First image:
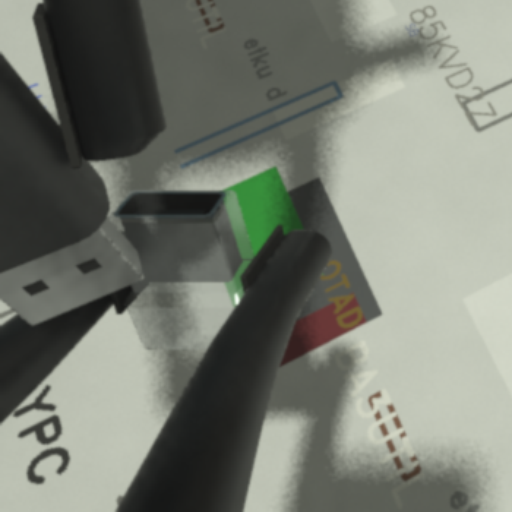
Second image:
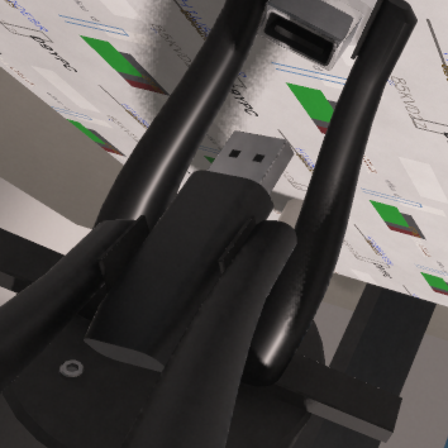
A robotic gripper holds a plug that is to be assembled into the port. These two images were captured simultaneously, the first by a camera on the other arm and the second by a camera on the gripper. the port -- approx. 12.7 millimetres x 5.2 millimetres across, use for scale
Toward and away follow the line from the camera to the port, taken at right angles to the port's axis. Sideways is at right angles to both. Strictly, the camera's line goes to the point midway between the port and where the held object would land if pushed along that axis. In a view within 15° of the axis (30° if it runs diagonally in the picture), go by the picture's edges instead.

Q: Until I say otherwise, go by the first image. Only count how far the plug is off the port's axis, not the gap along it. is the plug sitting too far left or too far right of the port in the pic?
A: too far left
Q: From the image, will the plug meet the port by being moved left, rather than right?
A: No
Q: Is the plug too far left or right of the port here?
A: left
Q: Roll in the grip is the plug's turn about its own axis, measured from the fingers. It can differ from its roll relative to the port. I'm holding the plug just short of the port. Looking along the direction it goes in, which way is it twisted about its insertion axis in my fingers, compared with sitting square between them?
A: Counterclockwise
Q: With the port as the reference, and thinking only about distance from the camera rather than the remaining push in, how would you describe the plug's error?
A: Closer to the camera than the target
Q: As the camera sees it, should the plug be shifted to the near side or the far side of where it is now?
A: the far side
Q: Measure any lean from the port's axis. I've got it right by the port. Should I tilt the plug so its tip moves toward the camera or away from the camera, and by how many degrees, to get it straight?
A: Tip toward the camera, 15°
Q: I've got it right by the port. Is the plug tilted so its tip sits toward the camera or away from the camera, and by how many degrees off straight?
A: Tip away from the camera, 15°
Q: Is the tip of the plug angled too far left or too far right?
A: Too far right
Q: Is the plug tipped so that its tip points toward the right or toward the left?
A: Its tip points toward the right.
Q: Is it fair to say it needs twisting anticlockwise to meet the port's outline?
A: No
